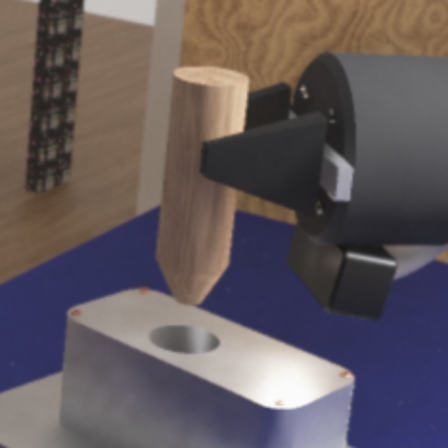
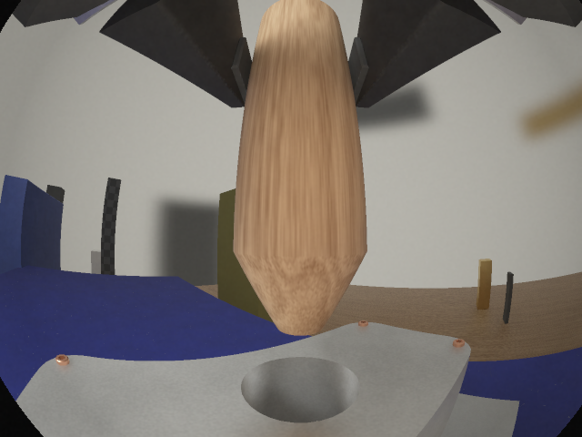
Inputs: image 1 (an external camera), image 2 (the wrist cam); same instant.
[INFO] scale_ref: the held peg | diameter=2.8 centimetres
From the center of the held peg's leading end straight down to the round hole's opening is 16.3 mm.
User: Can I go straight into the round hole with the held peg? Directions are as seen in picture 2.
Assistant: Yes. It's lined up and straight, so slide it straight in.
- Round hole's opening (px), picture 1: (183, 339)
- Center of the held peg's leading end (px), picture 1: (187, 300)
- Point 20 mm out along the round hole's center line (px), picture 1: (188, 291)
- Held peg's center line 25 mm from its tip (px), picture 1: (194, 239)
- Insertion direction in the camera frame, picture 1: [-0.09, 0.96, 0.28]
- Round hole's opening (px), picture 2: (300, 383)
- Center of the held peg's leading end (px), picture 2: (300, 326)
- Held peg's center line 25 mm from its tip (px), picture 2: (300, 214)
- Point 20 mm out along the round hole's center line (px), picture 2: (300, 311)
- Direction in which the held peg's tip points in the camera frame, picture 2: [0.00, 0.98, -0.18]
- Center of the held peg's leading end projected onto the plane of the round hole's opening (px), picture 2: (300, 383)
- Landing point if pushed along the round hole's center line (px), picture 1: (183, 339)
